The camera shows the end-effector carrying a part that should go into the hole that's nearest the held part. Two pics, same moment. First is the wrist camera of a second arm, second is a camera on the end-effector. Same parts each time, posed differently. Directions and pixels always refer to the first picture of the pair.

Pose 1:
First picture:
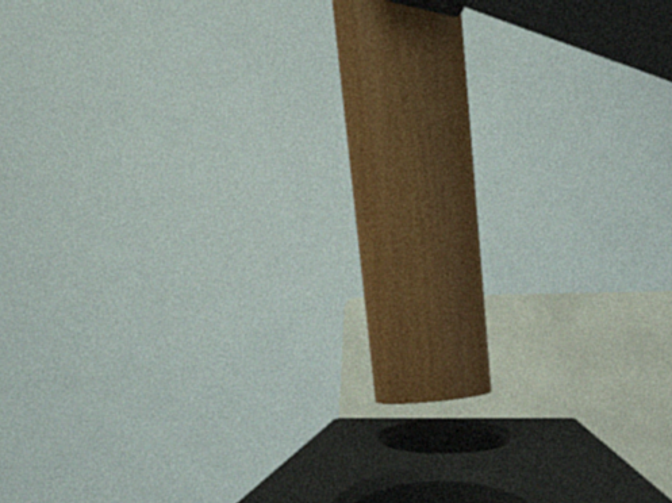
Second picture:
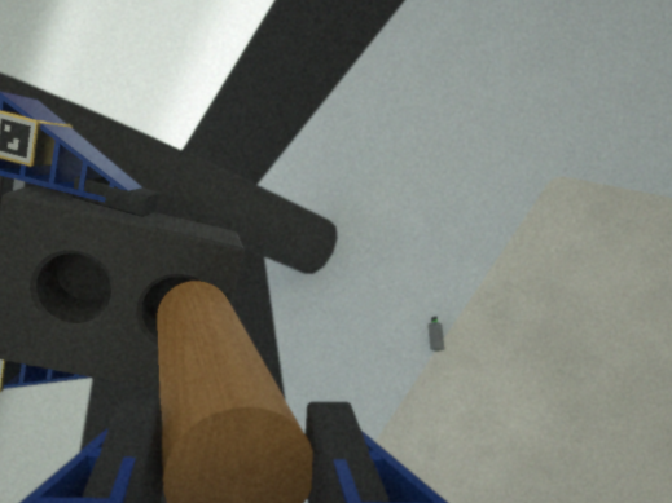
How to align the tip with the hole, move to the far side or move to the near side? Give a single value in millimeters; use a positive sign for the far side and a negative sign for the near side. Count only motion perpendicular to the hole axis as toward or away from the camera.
-6
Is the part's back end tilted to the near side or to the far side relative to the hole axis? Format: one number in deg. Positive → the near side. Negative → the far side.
-4
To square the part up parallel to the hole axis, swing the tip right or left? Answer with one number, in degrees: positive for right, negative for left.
-5
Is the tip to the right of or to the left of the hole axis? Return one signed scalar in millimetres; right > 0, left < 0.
-3
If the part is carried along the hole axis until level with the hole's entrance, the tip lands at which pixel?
x=434, y=428
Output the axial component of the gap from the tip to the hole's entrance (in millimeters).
8 mm

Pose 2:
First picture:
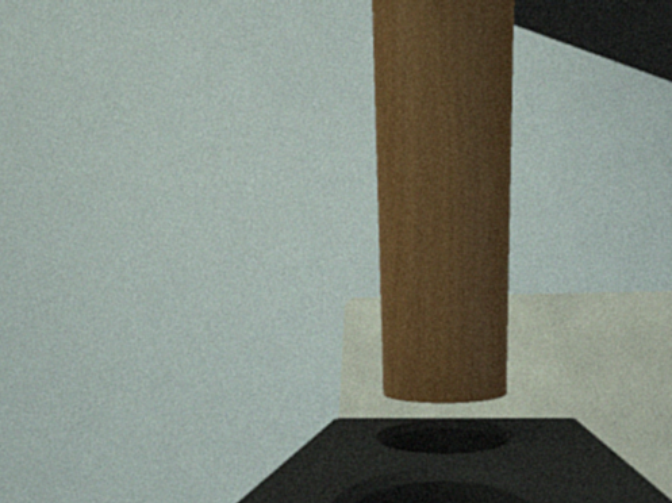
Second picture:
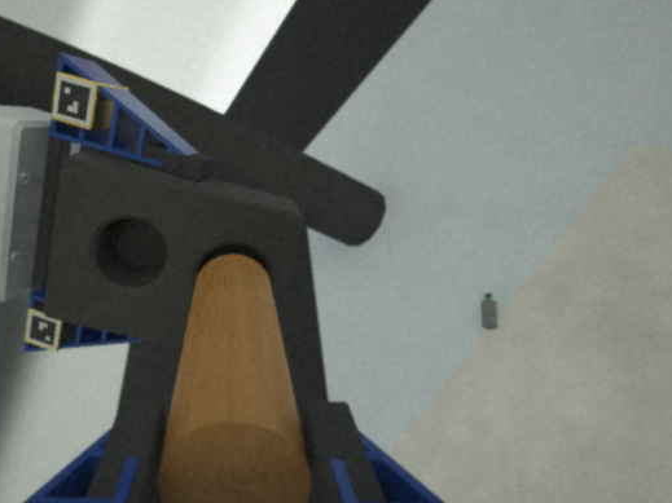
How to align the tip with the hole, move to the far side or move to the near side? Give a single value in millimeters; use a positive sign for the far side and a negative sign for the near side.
0
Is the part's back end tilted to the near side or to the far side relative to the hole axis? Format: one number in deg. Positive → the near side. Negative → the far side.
0
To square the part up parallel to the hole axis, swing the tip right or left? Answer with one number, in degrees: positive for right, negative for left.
0
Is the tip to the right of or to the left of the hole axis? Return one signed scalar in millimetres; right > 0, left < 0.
0
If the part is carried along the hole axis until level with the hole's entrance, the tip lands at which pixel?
x=445, y=434
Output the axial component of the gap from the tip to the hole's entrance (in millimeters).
10 mm

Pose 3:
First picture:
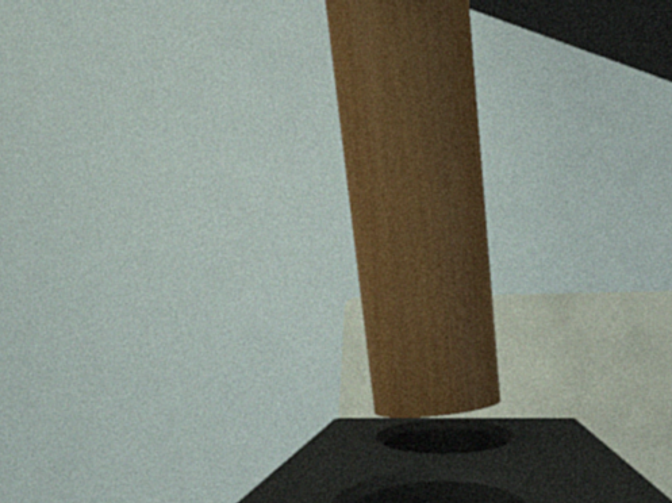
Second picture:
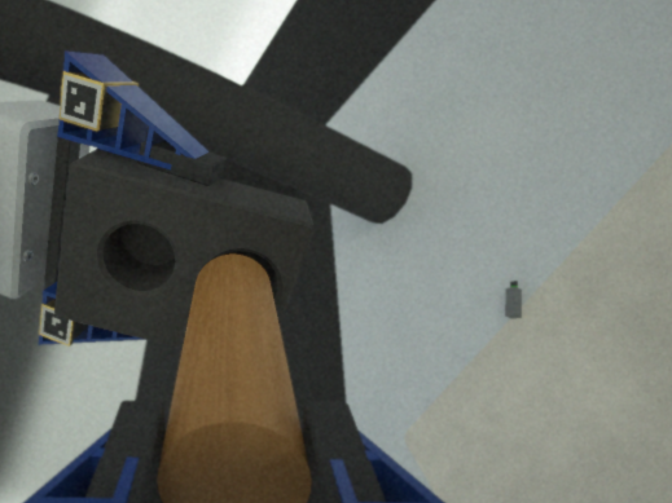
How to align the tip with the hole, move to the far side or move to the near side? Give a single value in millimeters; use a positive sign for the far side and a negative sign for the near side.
3
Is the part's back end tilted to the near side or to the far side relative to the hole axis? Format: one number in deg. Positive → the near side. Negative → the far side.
-2
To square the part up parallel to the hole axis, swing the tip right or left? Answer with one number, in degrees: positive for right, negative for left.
-5
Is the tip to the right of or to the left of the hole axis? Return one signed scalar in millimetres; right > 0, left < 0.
-2
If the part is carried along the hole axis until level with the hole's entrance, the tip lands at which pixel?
x=438, y=438
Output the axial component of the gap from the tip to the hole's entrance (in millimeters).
7 mm

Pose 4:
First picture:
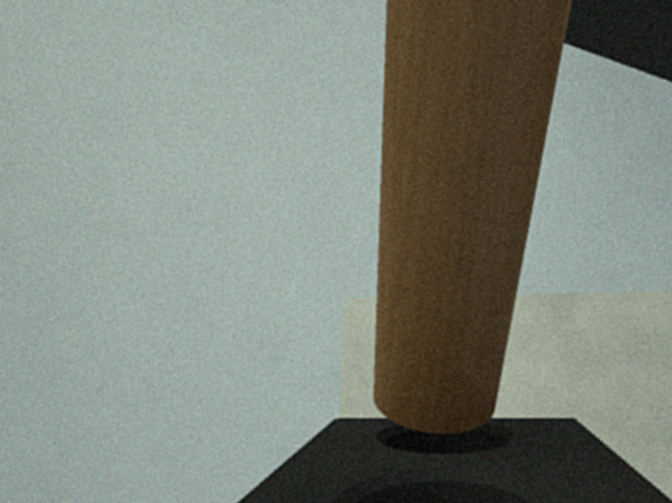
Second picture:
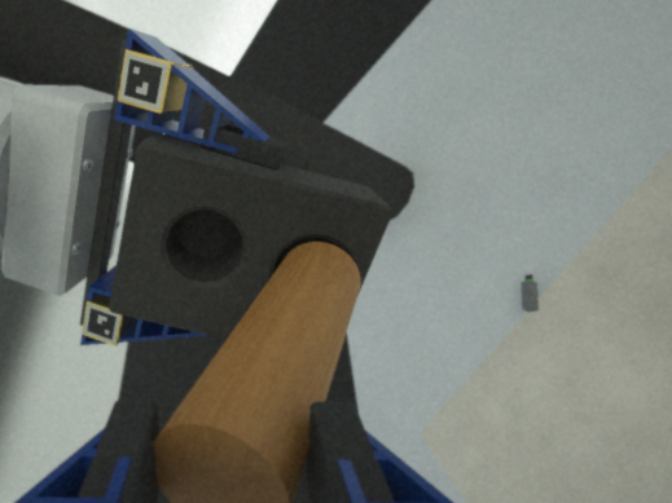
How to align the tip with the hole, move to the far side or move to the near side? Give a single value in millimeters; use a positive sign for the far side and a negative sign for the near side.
0
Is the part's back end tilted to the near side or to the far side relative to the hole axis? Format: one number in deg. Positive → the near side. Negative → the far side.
21
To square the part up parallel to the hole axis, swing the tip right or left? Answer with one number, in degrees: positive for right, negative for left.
6
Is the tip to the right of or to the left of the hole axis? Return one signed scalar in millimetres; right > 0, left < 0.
-2
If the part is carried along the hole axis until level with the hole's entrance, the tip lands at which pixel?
x=435, y=434
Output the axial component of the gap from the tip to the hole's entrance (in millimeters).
8 mm
